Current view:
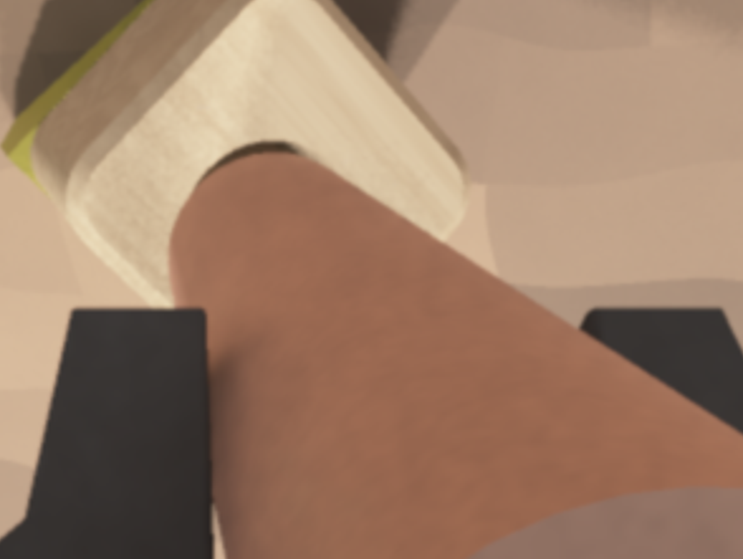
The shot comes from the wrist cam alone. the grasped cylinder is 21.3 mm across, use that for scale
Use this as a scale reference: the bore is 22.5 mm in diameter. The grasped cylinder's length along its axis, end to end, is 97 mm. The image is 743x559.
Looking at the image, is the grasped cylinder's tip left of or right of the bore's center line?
Left

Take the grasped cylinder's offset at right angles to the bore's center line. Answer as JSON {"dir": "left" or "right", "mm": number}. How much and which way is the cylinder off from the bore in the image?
{"dir": "left", "mm": 7.9}

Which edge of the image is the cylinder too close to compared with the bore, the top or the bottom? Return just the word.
top

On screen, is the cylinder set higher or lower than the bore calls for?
higher

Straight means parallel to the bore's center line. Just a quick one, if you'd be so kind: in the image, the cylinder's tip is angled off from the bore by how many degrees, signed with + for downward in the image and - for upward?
+1.9°

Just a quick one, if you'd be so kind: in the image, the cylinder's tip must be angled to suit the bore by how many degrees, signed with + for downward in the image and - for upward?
-1.9°

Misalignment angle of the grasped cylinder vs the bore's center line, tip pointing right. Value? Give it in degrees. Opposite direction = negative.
+9.9

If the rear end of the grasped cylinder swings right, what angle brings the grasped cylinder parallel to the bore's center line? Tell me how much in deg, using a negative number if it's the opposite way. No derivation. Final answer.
+9.9

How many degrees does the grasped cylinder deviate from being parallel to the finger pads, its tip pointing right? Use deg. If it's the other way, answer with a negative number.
-0.8

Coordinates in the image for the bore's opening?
x=268, y=231

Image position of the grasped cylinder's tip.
x=271, y=258

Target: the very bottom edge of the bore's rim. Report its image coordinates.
x=265, y=319

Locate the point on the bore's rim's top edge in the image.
x=271, y=139

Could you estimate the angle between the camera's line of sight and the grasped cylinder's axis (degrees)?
11.9°

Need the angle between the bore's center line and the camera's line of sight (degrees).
19.6°

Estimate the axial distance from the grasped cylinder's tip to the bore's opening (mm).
27.8 mm

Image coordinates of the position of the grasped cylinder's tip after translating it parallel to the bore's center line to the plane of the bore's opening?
x=207, y=213

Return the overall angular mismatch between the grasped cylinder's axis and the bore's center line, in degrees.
10.1°
